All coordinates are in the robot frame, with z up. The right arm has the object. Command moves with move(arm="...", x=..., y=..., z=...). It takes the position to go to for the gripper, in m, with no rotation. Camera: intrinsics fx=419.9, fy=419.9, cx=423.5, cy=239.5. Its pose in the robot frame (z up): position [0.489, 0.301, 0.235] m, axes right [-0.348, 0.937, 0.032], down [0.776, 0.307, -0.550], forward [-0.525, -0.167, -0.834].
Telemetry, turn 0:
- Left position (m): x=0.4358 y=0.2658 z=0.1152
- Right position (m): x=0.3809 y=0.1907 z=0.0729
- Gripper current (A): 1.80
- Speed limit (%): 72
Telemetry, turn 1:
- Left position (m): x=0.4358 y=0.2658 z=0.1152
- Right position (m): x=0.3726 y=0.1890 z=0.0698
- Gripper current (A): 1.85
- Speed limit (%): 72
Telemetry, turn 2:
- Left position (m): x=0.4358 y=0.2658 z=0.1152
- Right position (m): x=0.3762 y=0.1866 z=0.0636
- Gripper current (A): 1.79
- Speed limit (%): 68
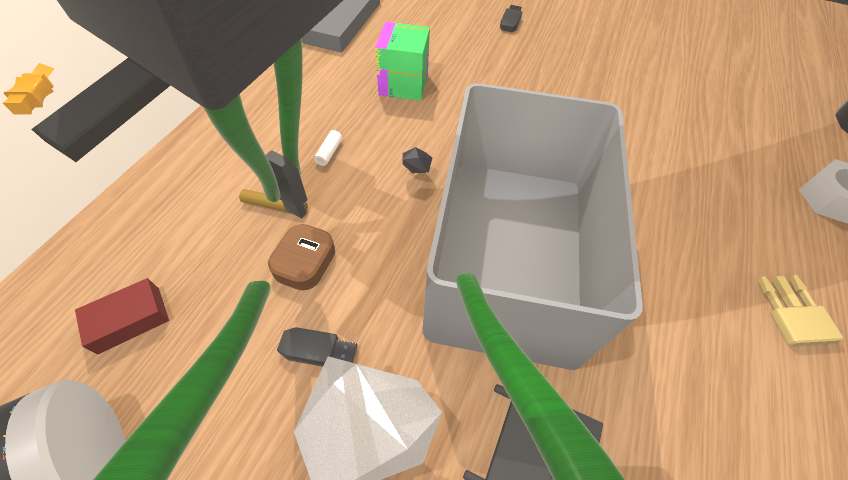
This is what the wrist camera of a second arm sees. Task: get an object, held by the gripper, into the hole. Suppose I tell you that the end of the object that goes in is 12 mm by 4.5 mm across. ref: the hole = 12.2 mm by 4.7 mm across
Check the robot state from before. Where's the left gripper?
x=0.4358 y=0.2658 z=0.1152
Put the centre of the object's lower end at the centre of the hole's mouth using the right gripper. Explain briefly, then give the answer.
Now at x=0.3762 y=0.1866 z=0.0636
Move by x=0.0009 y=0.0012 z=-0.0317
x: 0.3762 + 0.0009 = 0.3771
y: 0.1866 + 0.0012 = 0.1878
z: 0.0636 - 0.0317 = 0.0319
Answer: move(arm="right", x=0.3771, y=0.1878, z=0.0319)
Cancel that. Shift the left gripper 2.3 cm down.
move(arm="left", x=0.4358, y=0.2658, z=0.0922)
